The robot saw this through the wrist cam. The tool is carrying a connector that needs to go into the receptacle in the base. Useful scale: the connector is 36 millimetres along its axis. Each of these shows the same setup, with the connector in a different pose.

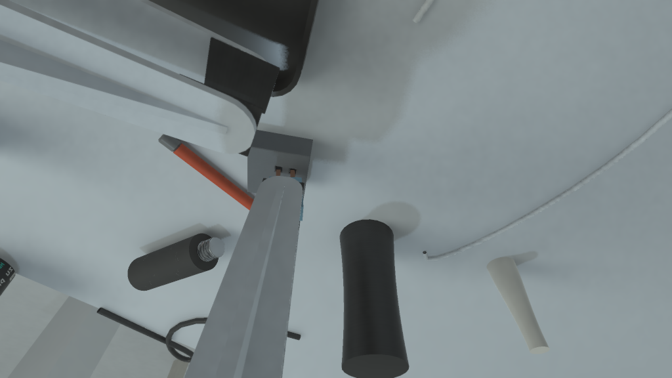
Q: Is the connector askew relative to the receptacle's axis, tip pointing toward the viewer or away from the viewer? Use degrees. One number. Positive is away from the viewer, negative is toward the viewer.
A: +4.6
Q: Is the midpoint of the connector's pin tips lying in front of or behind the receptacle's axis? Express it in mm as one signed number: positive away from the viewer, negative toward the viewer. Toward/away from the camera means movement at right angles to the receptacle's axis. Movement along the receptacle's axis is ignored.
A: -0.1
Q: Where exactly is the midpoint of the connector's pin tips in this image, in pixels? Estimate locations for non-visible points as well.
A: (285, 171)

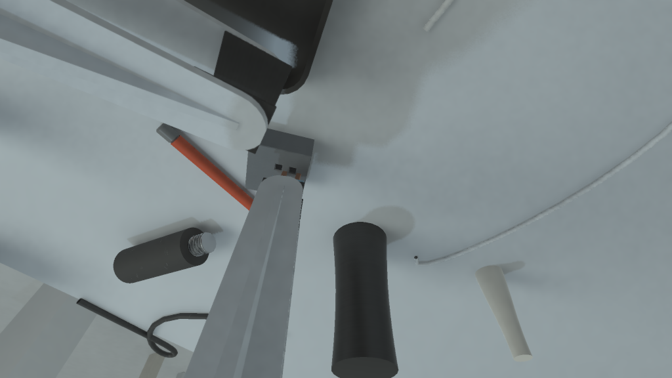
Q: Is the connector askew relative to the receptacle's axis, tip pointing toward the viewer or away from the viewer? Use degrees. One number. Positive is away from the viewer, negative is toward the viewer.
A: +5.0
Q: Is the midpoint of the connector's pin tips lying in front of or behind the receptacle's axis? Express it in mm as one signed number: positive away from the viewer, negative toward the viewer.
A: +1.8
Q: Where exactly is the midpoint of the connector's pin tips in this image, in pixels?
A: (291, 173)

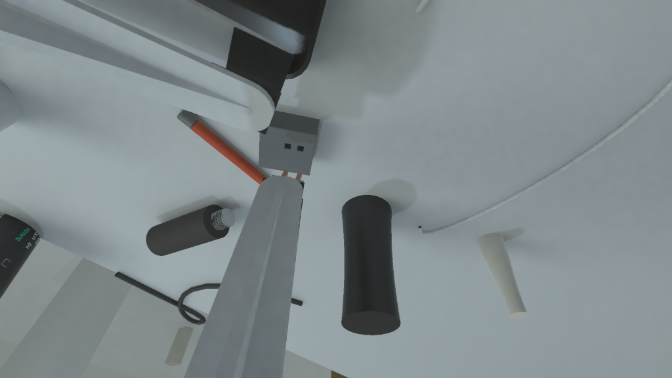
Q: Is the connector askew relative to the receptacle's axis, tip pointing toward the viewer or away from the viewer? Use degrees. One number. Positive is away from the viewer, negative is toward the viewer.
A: +7.8
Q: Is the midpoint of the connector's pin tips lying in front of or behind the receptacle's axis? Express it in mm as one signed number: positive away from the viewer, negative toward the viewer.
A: +0.2
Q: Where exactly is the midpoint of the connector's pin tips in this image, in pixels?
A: (293, 173)

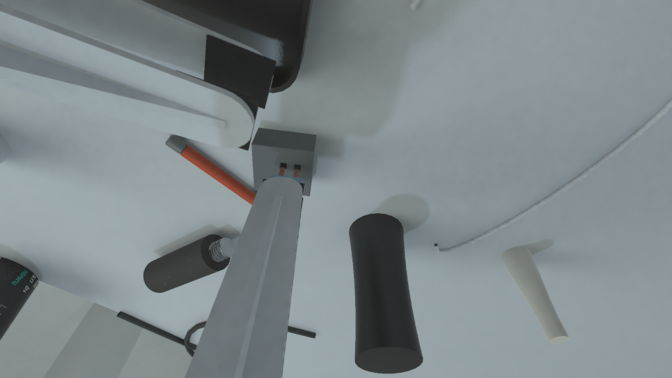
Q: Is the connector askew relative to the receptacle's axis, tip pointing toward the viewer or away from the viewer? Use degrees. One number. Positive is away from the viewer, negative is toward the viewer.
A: 0.0
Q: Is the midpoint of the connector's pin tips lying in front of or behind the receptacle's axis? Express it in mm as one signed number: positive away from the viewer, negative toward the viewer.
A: 0.0
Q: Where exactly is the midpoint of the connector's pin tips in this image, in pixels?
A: (289, 169)

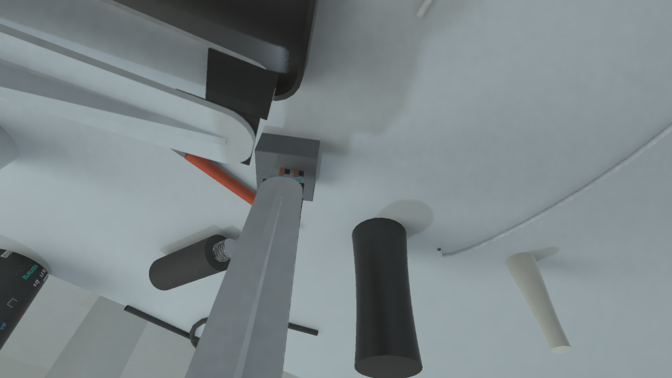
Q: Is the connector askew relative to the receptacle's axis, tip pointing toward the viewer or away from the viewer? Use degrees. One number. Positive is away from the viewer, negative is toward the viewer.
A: +1.8
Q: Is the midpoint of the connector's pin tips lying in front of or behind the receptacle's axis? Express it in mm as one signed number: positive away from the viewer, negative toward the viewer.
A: -1.7
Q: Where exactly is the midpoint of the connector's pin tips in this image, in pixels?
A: (289, 169)

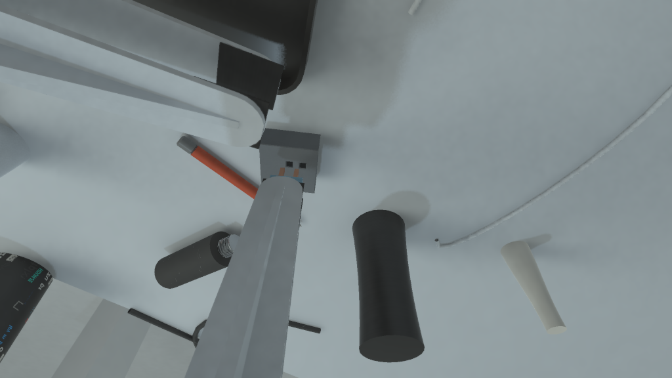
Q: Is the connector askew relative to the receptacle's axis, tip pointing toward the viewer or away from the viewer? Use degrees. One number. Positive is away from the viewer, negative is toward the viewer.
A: 0.0
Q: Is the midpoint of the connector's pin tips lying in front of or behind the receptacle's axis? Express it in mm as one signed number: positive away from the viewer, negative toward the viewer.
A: -3.5
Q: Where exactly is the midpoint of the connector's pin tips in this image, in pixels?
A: (289, 169)

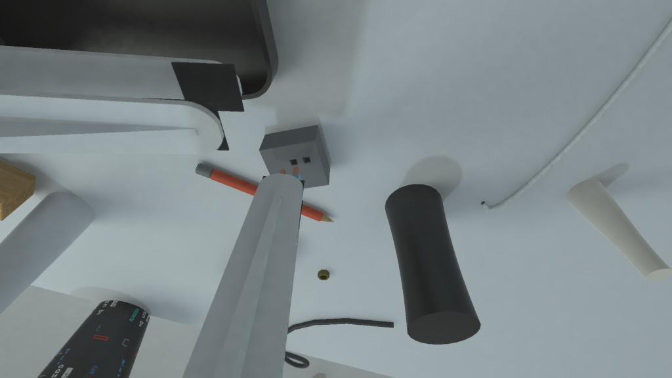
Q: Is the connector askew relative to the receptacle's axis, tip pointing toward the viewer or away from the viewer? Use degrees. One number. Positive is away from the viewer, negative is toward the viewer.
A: -0.3
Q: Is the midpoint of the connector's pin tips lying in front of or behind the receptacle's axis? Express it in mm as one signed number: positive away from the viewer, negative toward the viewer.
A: -0.7
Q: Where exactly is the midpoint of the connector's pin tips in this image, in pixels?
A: (289, 169)
